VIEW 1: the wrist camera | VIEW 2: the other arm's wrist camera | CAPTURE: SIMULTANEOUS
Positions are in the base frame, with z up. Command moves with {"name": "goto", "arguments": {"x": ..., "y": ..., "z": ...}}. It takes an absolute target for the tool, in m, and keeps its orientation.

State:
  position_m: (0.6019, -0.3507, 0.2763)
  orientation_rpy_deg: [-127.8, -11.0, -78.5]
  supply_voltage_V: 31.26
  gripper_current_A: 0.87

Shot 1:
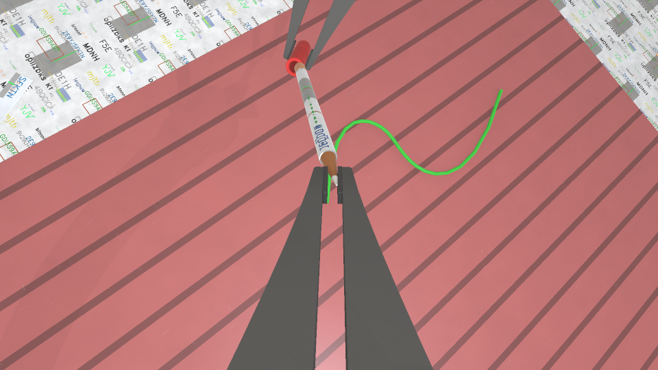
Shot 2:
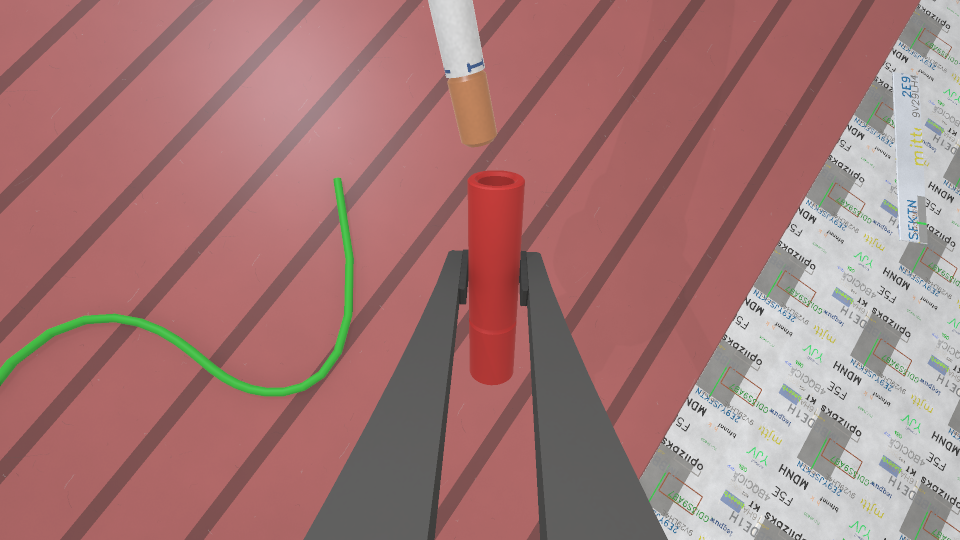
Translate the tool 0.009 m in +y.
{"name": "goto", "arguments": {"x": 0.6019, "y": -0.3417, "z": 0.2763}}
